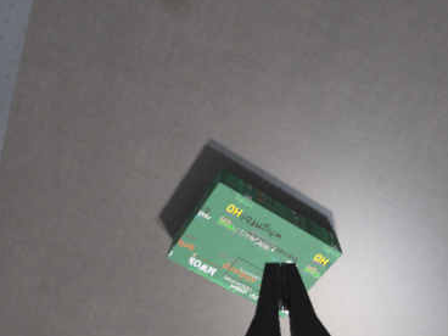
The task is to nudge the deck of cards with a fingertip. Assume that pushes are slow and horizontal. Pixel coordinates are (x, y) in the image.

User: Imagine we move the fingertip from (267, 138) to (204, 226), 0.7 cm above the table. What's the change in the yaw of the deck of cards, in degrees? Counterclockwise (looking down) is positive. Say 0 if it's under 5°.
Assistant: 35

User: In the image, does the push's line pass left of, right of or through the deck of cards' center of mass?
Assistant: Left of it

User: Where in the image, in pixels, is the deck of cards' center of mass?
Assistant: (254, 246)
